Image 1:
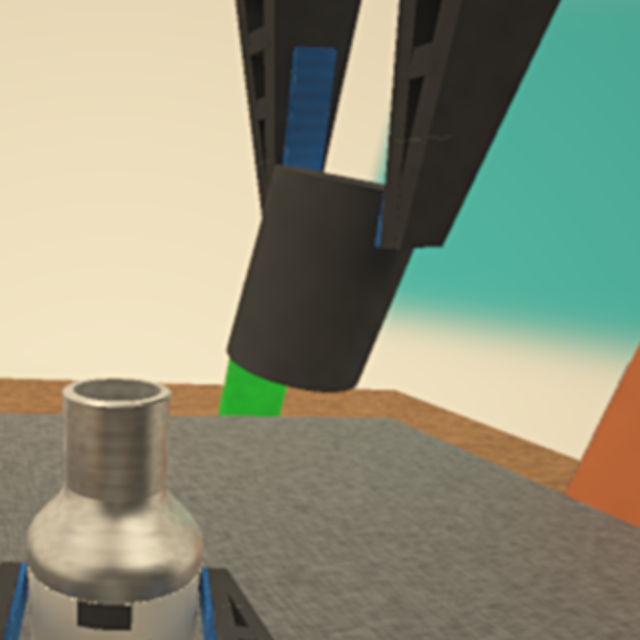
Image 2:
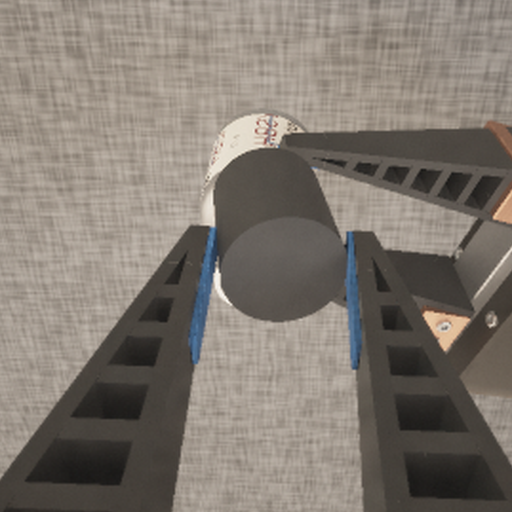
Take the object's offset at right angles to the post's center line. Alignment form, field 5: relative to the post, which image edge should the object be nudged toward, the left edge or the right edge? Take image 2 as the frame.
Left edge
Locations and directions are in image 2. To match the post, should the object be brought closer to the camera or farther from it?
Farther
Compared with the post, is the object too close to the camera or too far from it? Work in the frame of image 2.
Too close
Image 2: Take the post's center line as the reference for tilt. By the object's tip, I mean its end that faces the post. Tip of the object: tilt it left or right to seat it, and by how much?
Right by 9.4°
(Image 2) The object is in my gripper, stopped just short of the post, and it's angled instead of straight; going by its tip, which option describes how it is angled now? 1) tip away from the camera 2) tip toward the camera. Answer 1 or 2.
1
